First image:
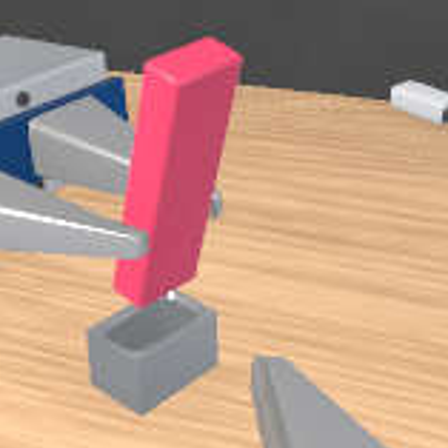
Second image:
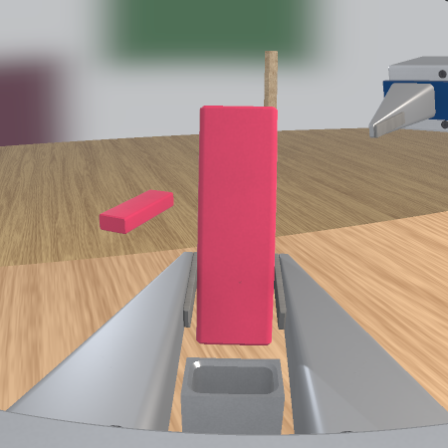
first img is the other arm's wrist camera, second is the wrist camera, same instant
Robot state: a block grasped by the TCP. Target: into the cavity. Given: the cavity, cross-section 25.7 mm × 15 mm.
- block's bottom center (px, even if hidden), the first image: (154, 282)
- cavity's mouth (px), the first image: (152, 320)
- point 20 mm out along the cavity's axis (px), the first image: (148, 259)
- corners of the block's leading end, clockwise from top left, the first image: (113, 287), (168, 257), (194, 277), (139, 309)
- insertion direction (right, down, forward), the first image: [0.07, 0.88, 0.47]
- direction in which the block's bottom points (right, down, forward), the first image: [-0.09, 0.78, 0.62]
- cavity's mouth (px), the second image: (233, 376)
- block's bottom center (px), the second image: (233, 339)
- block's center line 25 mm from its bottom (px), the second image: (235, 260)
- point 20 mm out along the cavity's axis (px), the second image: (234, 324)
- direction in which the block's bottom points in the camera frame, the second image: [-0.02, 1.00, 0.00]
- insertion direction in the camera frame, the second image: [-0.01, 0.97, 0.24]
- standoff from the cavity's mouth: 13.4 mm
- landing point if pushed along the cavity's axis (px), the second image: (233, 373)
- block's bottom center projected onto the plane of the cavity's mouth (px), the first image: (156, 322)
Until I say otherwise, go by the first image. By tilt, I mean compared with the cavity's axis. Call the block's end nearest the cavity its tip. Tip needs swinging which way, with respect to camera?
Toward the camera.
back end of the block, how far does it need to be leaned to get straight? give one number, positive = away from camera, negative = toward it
+10°
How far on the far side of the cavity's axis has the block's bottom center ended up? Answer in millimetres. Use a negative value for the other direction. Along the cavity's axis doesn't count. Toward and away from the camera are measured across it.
-1.2
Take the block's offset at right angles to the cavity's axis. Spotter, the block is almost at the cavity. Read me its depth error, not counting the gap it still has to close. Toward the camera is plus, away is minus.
+1.2 mm
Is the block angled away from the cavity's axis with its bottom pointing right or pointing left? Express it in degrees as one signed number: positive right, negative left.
-10
